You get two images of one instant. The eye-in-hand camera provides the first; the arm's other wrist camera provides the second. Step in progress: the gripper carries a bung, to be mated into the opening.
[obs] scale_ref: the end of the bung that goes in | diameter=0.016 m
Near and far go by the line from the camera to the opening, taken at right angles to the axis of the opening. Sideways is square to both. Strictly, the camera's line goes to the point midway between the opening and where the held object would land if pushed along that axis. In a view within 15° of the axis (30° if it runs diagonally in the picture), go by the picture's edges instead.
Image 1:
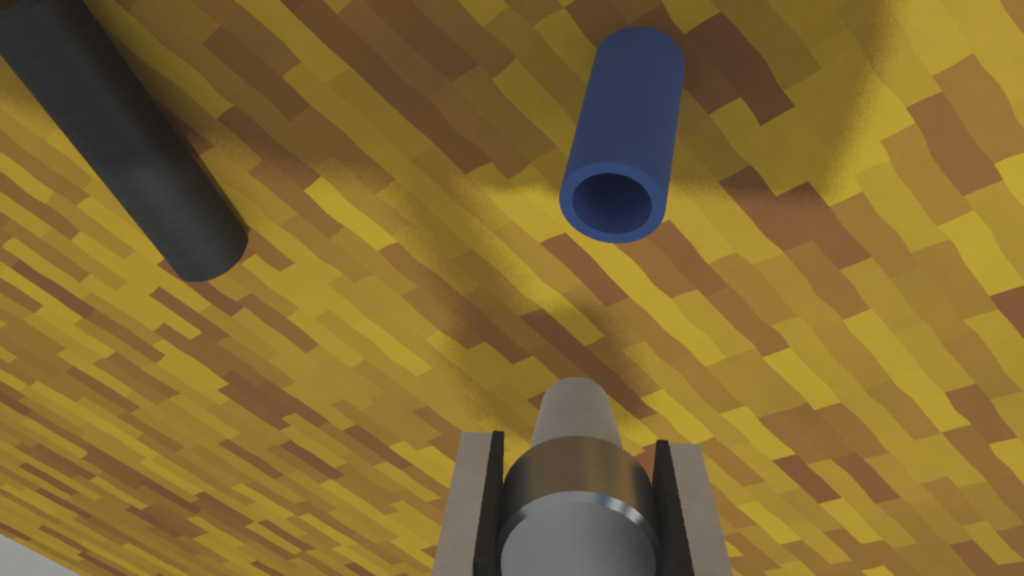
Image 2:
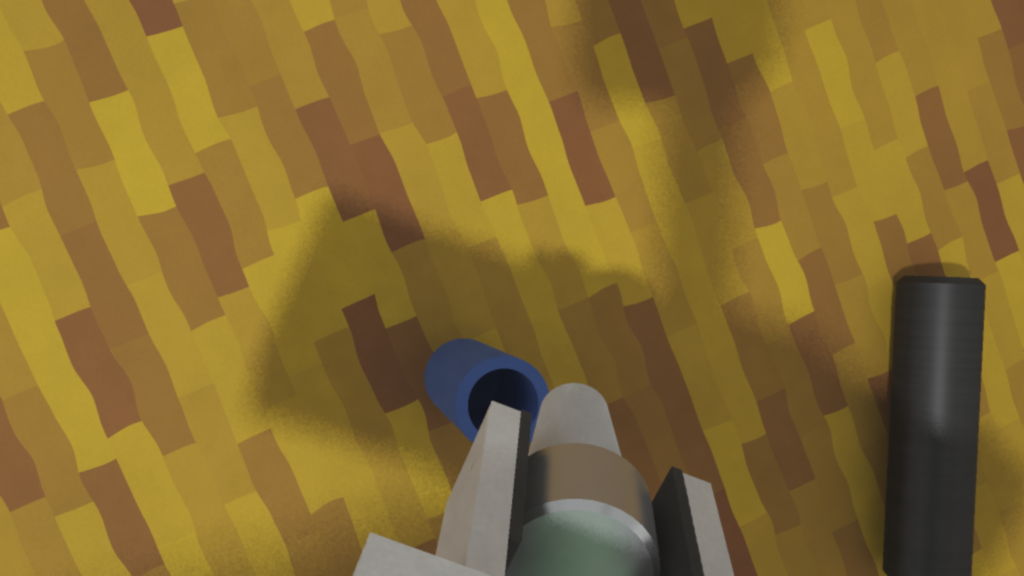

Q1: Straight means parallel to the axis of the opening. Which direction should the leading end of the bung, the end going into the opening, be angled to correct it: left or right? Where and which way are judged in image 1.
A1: right
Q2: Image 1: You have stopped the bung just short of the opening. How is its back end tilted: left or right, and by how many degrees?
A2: Right, 5.7°
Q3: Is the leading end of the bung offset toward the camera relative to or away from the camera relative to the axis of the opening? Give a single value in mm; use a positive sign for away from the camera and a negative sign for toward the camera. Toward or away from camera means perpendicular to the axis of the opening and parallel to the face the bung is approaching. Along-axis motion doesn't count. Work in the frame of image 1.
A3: 6
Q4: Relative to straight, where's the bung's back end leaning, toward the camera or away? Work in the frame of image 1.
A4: It's leaning toward the camera.
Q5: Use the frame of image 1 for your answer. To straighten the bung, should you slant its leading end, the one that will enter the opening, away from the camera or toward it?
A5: toward
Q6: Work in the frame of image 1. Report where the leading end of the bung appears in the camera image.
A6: x=575, y=407
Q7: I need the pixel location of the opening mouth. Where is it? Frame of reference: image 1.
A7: x=611, y=204
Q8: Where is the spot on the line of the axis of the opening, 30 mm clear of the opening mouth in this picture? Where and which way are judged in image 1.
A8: x=590, y=312
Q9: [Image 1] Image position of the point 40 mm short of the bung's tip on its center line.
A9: x=577, y=556
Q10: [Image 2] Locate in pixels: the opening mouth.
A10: x=503, y=404
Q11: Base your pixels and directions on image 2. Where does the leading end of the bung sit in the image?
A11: x=574, y=413
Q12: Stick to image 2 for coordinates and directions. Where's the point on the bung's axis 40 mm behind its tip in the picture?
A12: x=575, y=563
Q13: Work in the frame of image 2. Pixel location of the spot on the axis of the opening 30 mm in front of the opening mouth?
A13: x=538, y=428
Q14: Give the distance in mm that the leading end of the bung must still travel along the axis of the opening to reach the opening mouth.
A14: 47 mm
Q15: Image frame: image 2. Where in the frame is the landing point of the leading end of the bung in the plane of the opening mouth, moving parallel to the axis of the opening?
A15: x=511, y=379
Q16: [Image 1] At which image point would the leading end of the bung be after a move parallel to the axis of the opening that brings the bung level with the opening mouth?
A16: x=610, y=225
